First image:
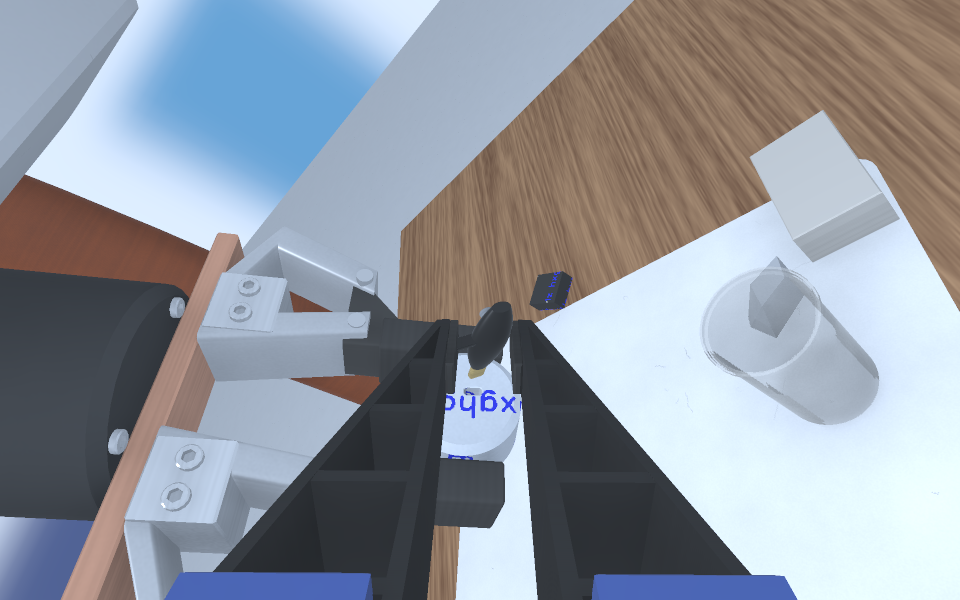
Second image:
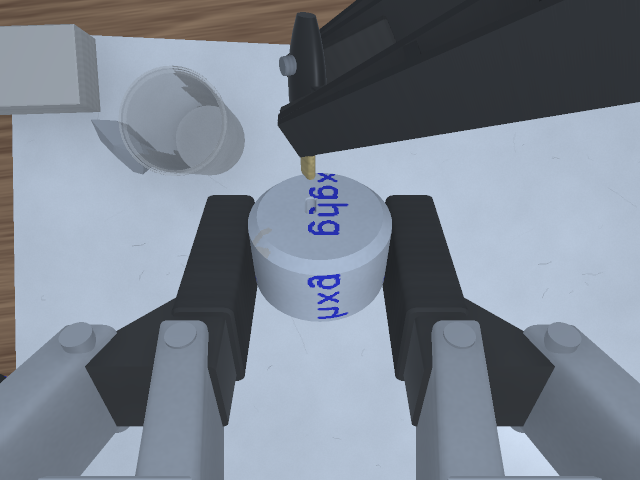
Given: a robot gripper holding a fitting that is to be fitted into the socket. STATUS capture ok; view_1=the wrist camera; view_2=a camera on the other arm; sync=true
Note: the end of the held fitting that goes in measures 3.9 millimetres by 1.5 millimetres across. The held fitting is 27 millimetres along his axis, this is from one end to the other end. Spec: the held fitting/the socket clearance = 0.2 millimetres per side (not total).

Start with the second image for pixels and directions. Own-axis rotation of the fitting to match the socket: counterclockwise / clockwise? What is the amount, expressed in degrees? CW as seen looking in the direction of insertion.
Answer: clockwise, 26°

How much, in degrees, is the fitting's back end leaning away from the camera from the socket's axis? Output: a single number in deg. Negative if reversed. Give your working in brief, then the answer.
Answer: If it were straight, the fitting would be seen about 51° from end-on
It's seen about 61° from end-on
Its back end leans 61 - 51 = 10° away from the camera, so its tip points toward the camera
So: 10

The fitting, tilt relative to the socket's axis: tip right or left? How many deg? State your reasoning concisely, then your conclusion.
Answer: Tip at (308, 175)
20 mm back along its center line: (306, 62)
If it were straight, that would be at (305, 71)
The difference has a component of 1.2 px right
At about 6.52 px/mm, that's 1.2 / 6.52 = 0.2 mm
Its back end leans asin(0.2 / 20) = 1° that way, so its tip points left
So: left, 1°

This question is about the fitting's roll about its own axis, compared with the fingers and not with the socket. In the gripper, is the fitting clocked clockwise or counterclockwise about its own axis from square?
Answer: counterclockwise
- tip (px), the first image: (475, 375)
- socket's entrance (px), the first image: (472, 391)
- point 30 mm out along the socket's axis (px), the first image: (475, 317)
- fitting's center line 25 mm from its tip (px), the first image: (499, 312)
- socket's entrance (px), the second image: (310, 205)
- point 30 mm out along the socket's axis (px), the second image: (307, 52)
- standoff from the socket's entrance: 6.9 mm
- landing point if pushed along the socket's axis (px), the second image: (308, 203)
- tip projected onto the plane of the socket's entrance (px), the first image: (474, 389)
